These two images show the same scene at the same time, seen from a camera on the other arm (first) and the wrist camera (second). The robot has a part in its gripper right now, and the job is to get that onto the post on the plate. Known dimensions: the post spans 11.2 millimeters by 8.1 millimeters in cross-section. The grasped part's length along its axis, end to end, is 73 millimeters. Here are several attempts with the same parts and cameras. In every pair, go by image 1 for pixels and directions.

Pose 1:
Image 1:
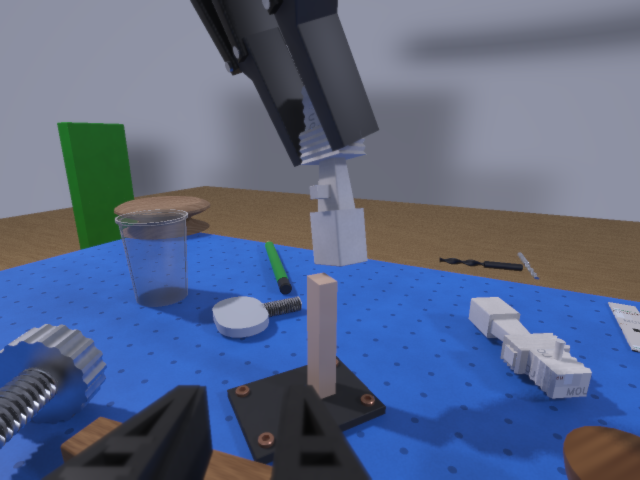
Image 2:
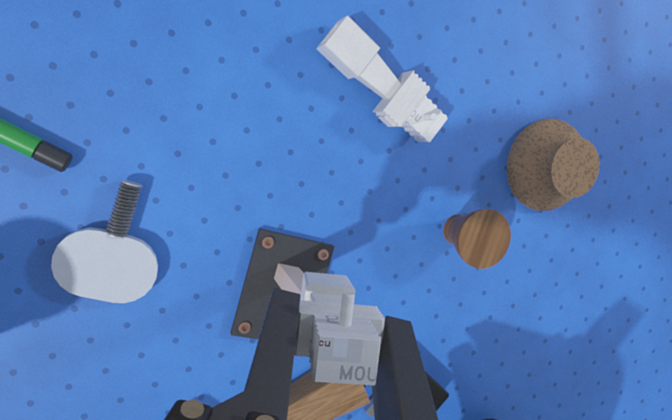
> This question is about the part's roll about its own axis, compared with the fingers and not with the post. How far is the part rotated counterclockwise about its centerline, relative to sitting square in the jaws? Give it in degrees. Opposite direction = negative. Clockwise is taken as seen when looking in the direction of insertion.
9
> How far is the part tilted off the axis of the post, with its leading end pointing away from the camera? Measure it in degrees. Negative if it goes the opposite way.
-12
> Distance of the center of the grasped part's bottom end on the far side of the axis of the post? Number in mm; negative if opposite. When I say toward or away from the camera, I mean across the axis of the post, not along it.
4.7
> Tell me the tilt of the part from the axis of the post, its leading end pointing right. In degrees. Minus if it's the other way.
5
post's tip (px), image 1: (321, 278)
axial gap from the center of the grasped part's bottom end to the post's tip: 5.2 mm

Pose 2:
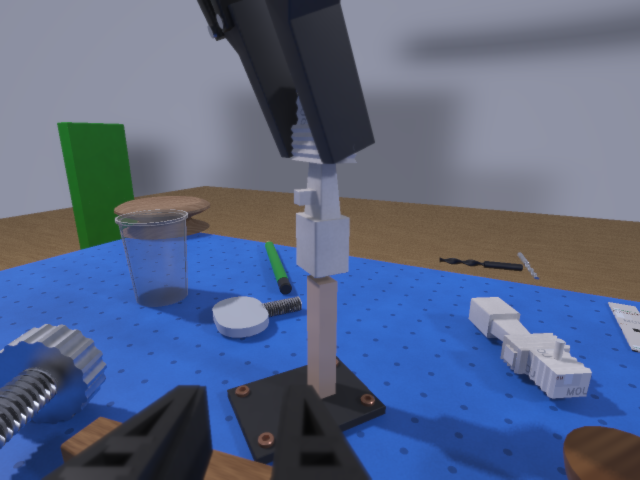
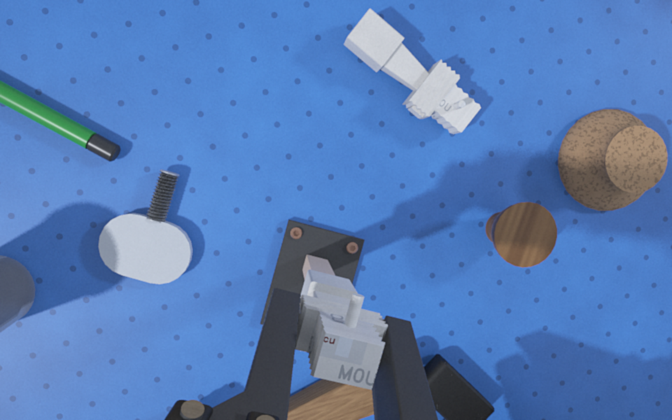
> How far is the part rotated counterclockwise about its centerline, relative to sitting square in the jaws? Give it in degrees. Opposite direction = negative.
0
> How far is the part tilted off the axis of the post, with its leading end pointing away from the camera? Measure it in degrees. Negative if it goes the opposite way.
0
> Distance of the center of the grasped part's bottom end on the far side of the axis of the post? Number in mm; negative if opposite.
0.0
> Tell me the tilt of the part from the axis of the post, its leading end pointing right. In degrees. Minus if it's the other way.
0
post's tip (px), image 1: (321, 278)
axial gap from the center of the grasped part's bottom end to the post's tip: 4.4 mm

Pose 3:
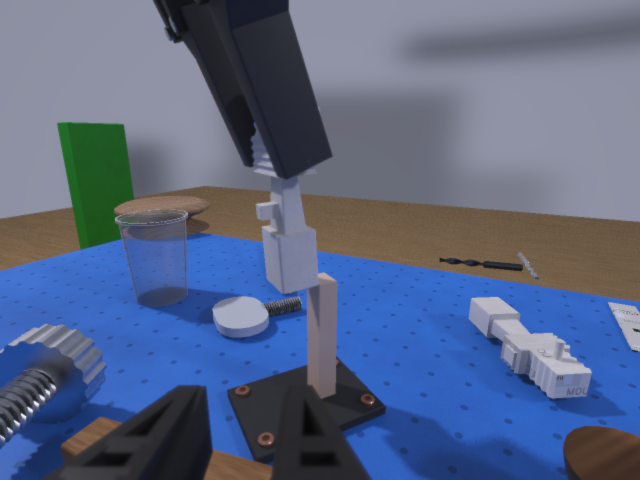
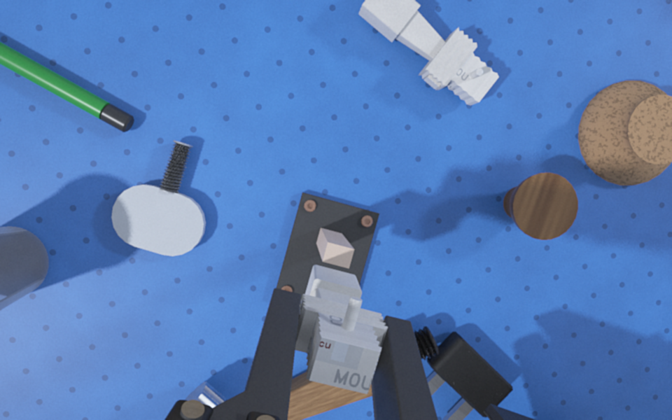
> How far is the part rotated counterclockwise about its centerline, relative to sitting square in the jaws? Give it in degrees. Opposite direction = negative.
0
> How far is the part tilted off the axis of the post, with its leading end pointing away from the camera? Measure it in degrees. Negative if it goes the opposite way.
1
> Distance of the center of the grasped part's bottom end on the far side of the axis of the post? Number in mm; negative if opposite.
-5.8
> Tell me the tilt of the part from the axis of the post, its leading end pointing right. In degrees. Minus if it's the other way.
3
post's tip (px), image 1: (321, 278)
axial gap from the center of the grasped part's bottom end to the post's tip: 0.9 mm

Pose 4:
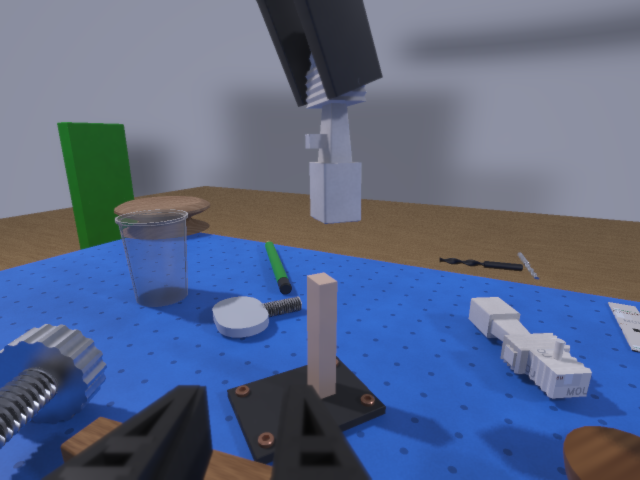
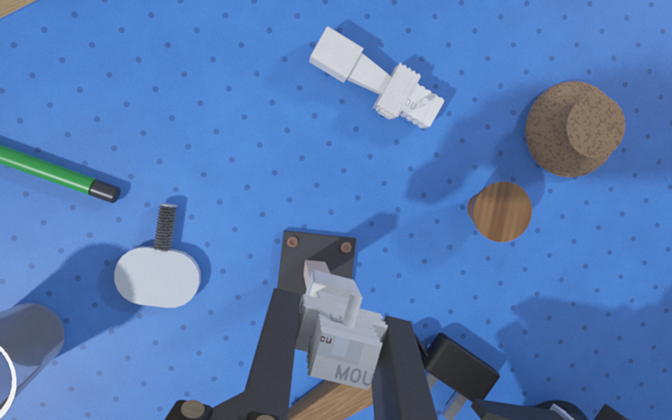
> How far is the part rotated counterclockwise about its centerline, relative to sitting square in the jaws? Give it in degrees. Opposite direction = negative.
0
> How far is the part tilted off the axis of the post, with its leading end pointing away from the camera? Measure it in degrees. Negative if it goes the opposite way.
-2
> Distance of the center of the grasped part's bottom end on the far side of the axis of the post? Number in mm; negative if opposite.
2.6
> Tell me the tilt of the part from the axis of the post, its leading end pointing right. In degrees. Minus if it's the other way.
1
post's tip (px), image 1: (321, 278)
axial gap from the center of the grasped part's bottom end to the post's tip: 24.4 mm

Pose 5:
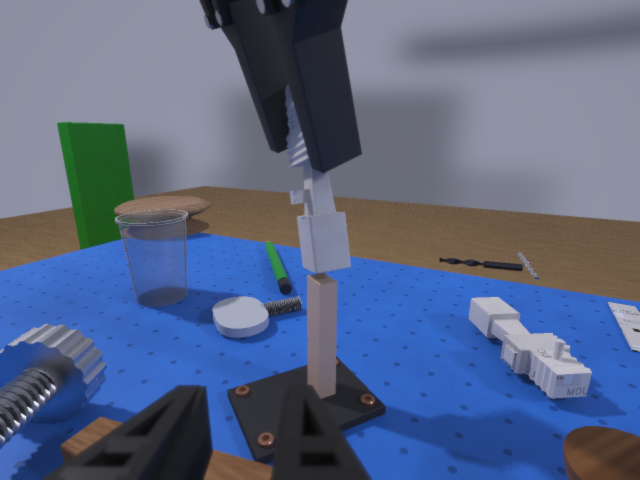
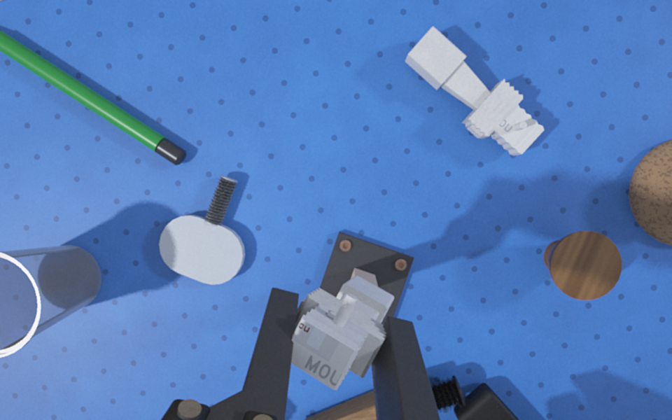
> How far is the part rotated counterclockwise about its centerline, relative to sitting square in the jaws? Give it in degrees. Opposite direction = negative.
-11
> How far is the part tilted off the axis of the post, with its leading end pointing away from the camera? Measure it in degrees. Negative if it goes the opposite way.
-10
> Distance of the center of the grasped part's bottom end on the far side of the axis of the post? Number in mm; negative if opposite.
0.8
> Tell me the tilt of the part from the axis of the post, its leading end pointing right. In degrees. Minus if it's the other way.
7
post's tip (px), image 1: (321, 278)
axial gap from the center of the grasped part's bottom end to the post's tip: 4.4 mm
